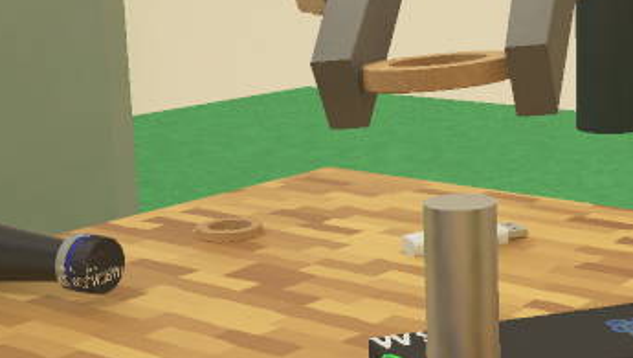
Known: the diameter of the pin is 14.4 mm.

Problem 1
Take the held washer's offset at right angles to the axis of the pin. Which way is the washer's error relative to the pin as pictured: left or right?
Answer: Left
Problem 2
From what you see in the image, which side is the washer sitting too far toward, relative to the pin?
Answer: The left
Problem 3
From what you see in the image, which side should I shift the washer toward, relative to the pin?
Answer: The right
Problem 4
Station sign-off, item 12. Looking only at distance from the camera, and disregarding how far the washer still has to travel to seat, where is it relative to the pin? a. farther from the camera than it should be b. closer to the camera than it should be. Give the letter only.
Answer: b
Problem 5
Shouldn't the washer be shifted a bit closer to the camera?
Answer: No
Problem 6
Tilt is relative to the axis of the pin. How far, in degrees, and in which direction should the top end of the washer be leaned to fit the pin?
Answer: 4° to the right
